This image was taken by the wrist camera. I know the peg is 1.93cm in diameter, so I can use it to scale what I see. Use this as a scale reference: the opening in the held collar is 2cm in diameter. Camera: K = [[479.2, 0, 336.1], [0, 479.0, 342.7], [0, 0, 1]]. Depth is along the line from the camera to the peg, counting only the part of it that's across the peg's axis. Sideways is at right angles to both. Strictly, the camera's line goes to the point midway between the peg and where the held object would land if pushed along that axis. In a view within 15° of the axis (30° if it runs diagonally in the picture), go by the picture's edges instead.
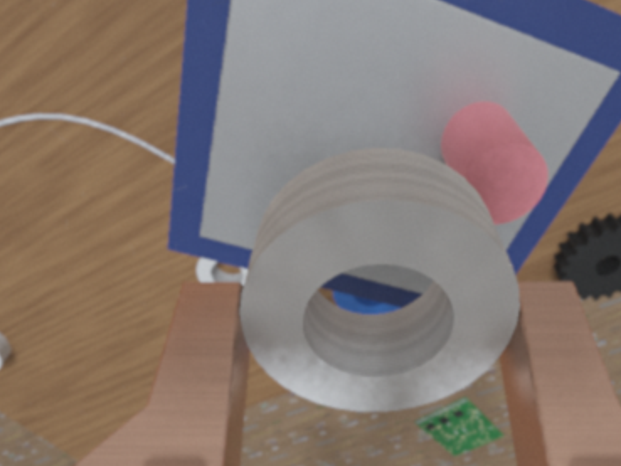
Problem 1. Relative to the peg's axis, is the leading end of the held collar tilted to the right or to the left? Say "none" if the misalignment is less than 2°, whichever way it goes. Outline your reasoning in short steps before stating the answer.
Leading end at (373, 265)
10 mm back along its center line: (376, 306)
If it were straight, that would be at (377, 306)
The difference has a component of 1.2 px to the left
At about 7.11 px/mm, that's 1.2 / 7.11 = 0.2 mm
Its rear end leans asin(0.2 / 10) = 1° that way, so its leading end points to the right
=> none
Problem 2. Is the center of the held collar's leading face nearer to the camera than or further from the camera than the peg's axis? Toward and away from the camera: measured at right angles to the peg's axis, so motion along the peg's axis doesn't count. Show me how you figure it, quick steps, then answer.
Leading end at (373, 265), peg at (503, 186)
Gap along the axis ≈ 41.7 mm
Pushed straight on, it lands at (362, 156)
Its miss has a component of 84.3 px nearer to the camera
Scale that way ≈ 4.18 px/mm
Offset = 84.3 / 4.18 = 20.2 mm
=> Nearer
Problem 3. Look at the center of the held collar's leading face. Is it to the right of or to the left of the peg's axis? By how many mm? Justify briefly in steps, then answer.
Leading end at (373, 265), peg at (503, 186)
Gap along the axis ≈ 41.7 mm
Pushed straight on, it lands at (362, 156)
Its miss has a component of 123.1 px to the left
Scale that way ≈ 4.73 px/mm
Offset = 123.1 / 4.73 = 26.0 mm
=> Left, 26.0 mm
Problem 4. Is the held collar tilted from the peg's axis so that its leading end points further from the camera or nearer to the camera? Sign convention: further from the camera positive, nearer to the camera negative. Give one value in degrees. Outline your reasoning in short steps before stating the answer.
If it were straight, the held collar would be seen about 34° from end-on
It's seen about 35° from end-on
Its rear end leans 35 - 34 = 1° further from the camera, so its leading end points nearer to the camera
=> -1
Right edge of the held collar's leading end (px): (491, 220)
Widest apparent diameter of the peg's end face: 94 px
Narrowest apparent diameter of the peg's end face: 73 px
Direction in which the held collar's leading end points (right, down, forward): [0.01, -0.69, 0.72]
